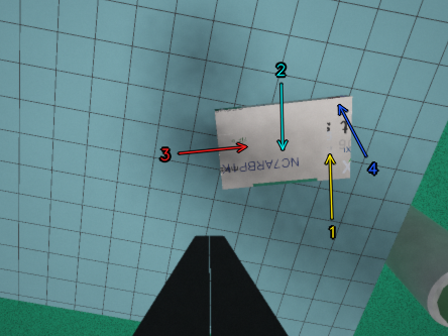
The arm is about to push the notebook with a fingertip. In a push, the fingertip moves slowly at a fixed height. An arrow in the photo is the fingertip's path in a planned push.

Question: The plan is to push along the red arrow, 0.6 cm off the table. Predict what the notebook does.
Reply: It slides along with almost no turn.
